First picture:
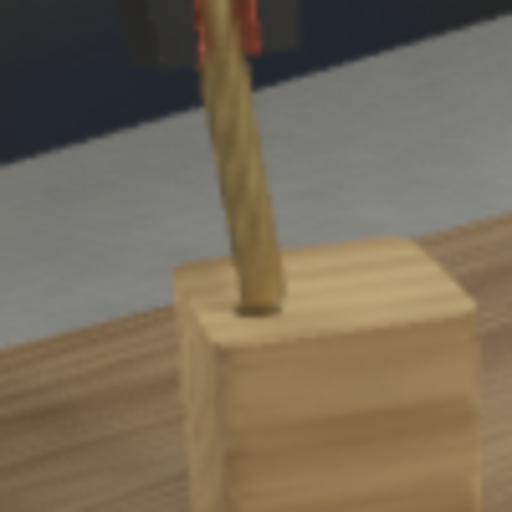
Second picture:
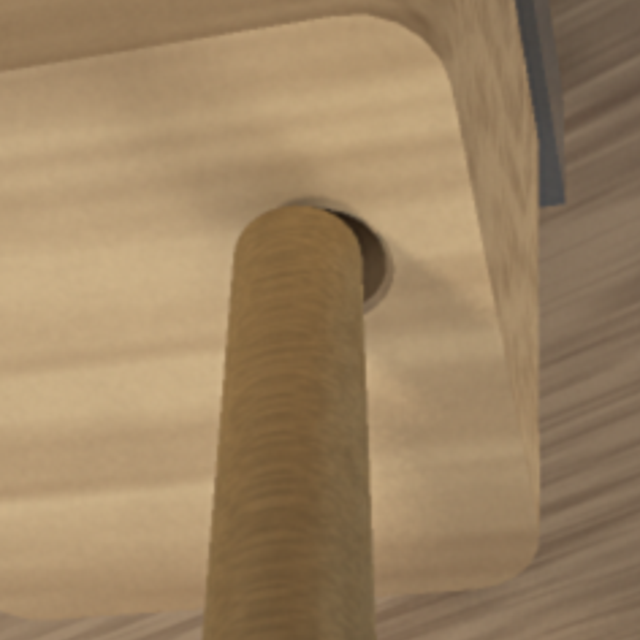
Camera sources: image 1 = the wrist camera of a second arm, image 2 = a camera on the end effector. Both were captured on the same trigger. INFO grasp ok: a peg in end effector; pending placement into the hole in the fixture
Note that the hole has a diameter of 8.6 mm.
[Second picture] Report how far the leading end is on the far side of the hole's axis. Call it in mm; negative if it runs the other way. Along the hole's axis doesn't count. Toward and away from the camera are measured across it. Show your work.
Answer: The second picture: leading end at [297, 261], hole at [322, 266]
The first picture: leading end at [263, 295], hole at [257, 308]
Let g be the gap along the axis, d the offset away from the second picture's camera, and s the offset to the right in the second picture
s ≈ -1.7 mm
In the second picture it looks -0.1 mm out along the axis: 0.59 g + 0.81 d + 0.01 s = -0.1
In the first picture it looks 2.2 mm out along the axis: 0.94 g + 0.33 d + 0.06 s = 2.2
Solving: g = 3.3 mm, d = -2.5 mm
So: -2.5

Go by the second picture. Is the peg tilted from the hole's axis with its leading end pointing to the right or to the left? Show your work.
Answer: Leading end at [297, 261]
30 mm back along its center line: [290, 583]
If it were straight, that would be at [229, 606]
The difference has a component of 54.9 px to the right
At about 20.13 px/mm, that's 54.9 / 20.13 = 2.7 mm
Its rear end leans asin(2.7 / 30) = 5° that way, so its leading end points to the left
So: left

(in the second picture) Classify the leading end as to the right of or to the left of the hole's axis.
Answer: left

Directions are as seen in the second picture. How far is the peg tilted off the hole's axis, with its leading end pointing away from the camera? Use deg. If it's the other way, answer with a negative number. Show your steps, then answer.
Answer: If it were straight, the peg would be seen about 36° from end-on
It's seen about 32° from end-on
Its rear end leans 36 - 32 = 4° nearer to the camera, so its leading end points further from the camera
So: 4
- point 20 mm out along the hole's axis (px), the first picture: [250, 199]
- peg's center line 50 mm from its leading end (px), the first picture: [214, 20]
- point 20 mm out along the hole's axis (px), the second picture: [286, 469]
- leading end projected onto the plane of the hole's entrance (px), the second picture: [302, 232]
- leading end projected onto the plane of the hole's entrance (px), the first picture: [265, 313]

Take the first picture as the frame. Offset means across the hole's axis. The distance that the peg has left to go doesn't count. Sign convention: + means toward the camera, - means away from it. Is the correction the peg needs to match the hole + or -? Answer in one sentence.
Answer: The correction is -.

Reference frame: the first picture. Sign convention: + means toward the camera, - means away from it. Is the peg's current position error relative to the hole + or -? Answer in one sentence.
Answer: The error is +.

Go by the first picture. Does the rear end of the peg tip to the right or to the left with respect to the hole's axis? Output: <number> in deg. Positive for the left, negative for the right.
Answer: 6
